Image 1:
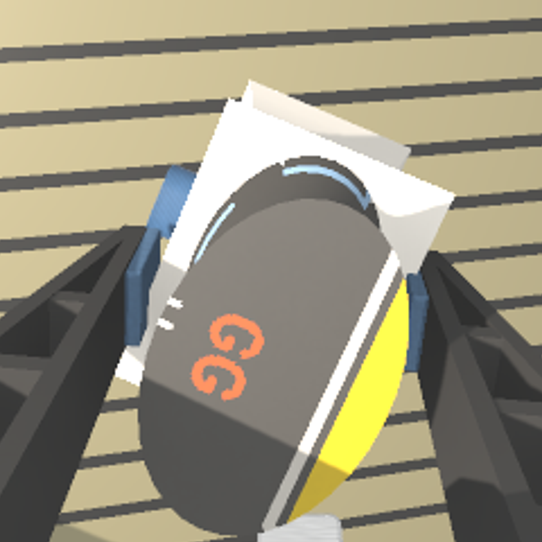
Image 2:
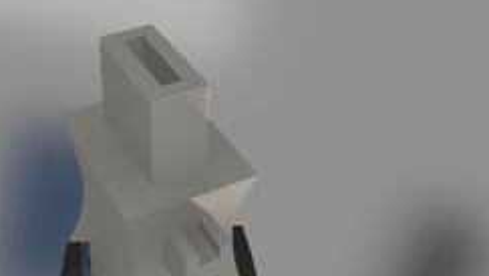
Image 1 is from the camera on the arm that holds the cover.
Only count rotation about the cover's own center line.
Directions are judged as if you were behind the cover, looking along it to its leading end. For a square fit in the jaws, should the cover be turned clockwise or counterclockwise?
counterclockwise
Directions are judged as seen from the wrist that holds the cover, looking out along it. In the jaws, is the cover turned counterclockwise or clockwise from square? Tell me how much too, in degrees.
18.8° clockwise
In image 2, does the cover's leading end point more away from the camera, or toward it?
toward
